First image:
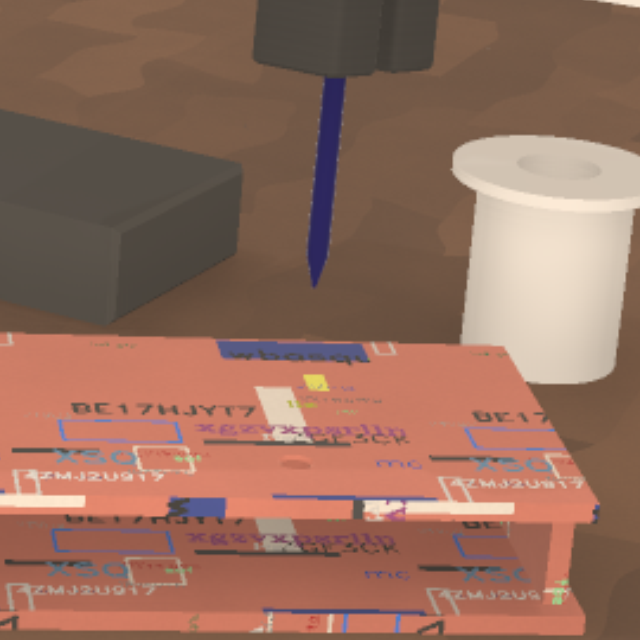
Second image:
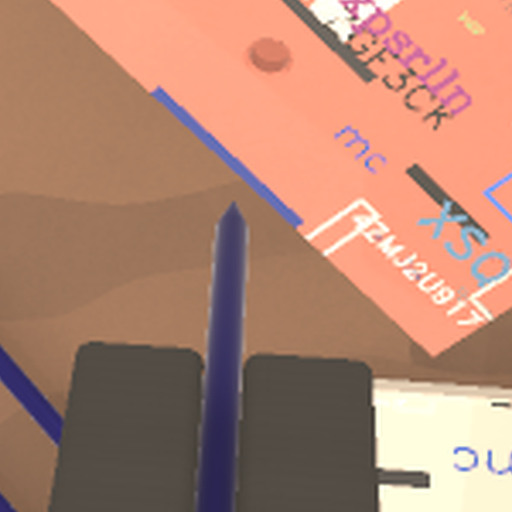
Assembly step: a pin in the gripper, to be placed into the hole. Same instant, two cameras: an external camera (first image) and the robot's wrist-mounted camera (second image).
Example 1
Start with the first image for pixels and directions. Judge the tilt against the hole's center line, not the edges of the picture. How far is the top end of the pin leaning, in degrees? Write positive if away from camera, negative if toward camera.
+7°

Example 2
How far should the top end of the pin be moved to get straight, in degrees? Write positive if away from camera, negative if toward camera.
-7°

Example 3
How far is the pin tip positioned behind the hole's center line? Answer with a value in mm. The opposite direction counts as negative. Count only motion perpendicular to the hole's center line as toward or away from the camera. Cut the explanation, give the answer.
-0.2

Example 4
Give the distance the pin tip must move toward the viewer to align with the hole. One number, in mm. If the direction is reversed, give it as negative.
-0.2

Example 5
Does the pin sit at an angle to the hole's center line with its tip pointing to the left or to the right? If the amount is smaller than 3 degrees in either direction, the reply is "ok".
ok
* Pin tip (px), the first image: (314, 288)
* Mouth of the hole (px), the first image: (296, 462)
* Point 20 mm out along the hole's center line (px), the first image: (309, 320)
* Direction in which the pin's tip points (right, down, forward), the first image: [-0.09, 0.98, 0.20]
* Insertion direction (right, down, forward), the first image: [-0.08, 0.94, 0.32]
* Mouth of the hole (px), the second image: (268, 58)
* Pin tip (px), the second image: (233, 203)
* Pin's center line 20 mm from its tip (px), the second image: (225, 336)
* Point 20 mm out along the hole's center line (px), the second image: (240, 171)
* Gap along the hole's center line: 24.5 mm
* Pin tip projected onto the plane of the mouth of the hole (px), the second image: (268, 61)
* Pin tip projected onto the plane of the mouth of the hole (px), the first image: (298, 462)
